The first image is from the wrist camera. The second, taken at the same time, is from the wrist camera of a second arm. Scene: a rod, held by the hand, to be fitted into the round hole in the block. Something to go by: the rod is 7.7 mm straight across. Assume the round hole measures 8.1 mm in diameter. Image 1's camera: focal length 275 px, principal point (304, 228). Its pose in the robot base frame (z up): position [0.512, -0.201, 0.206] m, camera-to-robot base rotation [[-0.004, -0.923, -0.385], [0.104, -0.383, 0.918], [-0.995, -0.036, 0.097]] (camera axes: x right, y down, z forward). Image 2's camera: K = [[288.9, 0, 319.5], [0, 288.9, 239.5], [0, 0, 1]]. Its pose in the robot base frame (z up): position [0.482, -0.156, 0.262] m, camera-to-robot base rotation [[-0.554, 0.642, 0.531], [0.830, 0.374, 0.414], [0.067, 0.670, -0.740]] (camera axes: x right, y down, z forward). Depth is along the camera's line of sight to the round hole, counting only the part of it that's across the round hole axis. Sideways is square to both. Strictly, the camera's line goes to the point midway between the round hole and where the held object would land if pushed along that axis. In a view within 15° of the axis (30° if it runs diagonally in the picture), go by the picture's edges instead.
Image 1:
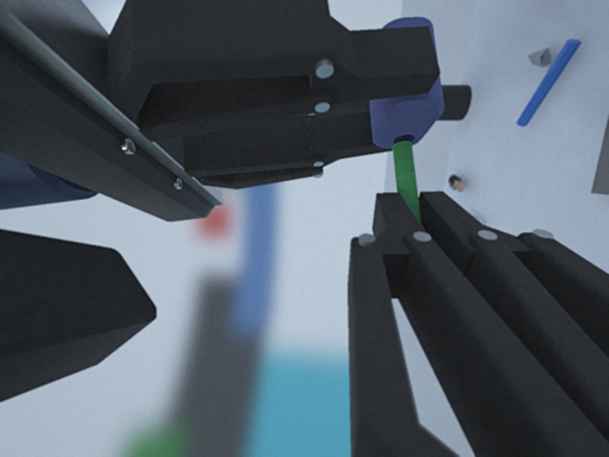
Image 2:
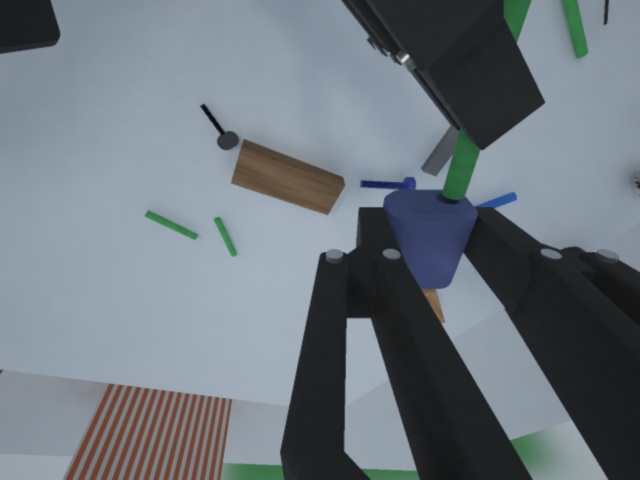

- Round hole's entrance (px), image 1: (404, 140)
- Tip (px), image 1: (402, 145)
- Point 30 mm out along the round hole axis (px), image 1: (411, 210)
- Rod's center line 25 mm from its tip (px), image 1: (408, 204)
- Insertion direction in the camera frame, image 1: [-0.03, -0.98, 0.19]
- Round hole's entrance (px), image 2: (448, 198)
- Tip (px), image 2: (453, 194)
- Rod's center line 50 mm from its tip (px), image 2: (507, 19)
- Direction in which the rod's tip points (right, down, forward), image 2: [0.00, 0.80, 0.60]
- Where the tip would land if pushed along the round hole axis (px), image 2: (451, 199)
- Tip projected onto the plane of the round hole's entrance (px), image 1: (401, 141)

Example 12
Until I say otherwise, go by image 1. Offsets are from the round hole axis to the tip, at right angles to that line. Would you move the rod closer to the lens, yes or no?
Yes

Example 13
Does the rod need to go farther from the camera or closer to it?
Closer to the camera, by 0.8 mm.

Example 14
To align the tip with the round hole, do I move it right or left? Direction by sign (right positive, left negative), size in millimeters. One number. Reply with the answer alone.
1.1

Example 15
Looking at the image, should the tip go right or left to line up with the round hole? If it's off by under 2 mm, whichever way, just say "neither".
neither

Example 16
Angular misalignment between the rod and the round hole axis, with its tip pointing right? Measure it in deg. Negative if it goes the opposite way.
0
